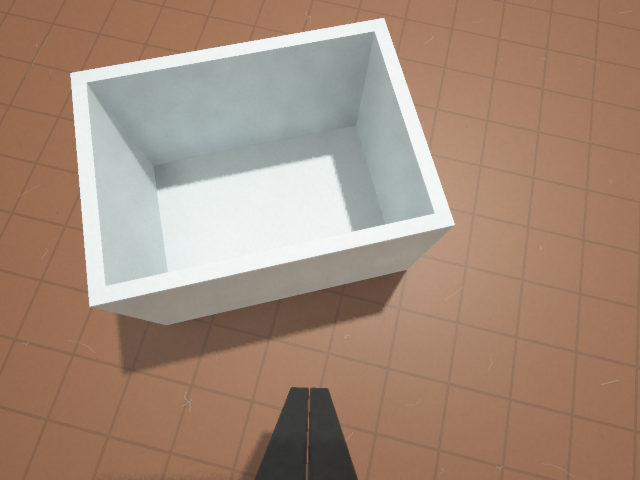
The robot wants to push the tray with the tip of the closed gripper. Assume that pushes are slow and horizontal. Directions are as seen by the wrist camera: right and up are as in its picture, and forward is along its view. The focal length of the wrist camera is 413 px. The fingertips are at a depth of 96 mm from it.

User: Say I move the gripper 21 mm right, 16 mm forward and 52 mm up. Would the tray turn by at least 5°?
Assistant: Yes

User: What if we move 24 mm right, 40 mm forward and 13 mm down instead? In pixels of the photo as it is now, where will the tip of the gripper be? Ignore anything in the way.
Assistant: (386, 393)

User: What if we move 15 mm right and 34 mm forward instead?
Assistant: (360, 359)

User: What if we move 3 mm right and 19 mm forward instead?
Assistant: (321, 375)

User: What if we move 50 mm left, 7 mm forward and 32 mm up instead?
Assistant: (107, 261)

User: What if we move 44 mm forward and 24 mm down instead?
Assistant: (312, 422)

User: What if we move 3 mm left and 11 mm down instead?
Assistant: (295, 451)
